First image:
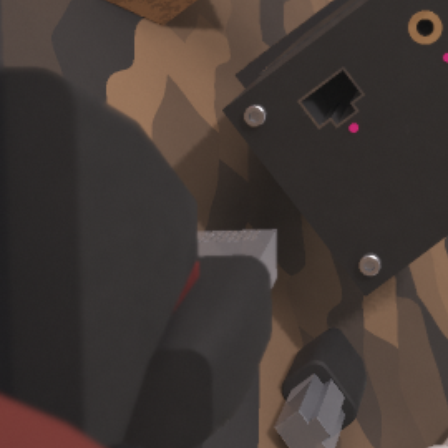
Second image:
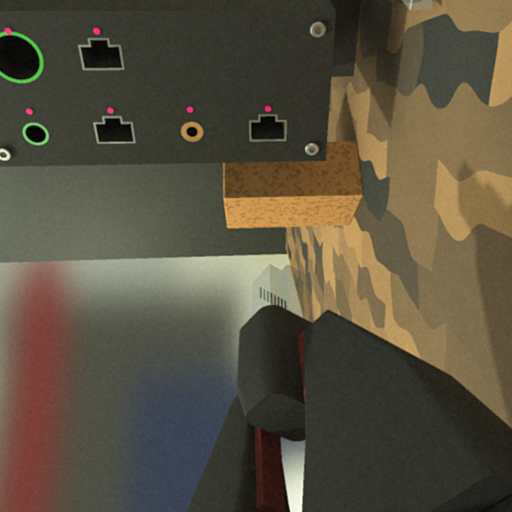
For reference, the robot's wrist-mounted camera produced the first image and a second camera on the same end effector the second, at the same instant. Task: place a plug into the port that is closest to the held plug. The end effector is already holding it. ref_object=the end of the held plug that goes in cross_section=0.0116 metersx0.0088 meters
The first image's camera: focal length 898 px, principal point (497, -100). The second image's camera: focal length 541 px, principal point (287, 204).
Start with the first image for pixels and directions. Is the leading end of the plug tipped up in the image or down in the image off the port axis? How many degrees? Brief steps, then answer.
Leading end at (233, 253)
30 mm back along its center line: (159, 373)
If it were straight, that would be at (150, 379)
The difference has a component of 5.6 px up in the image
At about 9.6 px/mm, that's 5.6 / 9.6 = 0.6 mm
Its tail end leans asin(0.6 / 30) = 1° that way, so its leading end points down in the image
Answer: down, 1 deg
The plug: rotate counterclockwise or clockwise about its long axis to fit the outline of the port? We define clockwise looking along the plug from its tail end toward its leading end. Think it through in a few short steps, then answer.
Across its leading end, its midline runs from (190, 255) to (276, 252)
Matched to the port, that would run from (199, 280) to (268, 227)
So it's rolled about 36° clockwise
Answer: counterclockwise
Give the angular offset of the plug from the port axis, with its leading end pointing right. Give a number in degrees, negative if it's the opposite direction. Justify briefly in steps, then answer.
Leading end at (233, 253)
30 mm back along its center line: (159, 373)
If it were straight, that would be at (150, 379)
The difference has a component of 8.7 px right
At about 9.82 px/mm, that's 8.7 / 9.82 = 0.9 mm
Its tail end leans asin(0.9 / 30) = 2° that way, so its leading end points left
Answer: -2
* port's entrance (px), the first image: (331, 97)
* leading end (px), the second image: (281, 283)
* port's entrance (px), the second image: (267, 130)
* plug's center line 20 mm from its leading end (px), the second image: (284, 352)
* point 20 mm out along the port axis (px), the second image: (270, 158)
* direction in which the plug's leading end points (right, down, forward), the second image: [-0.04, -0.55, 0.83]
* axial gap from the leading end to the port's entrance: 81.2 mm
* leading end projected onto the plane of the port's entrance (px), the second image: (267, 128)
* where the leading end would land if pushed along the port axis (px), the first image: (335, 100)
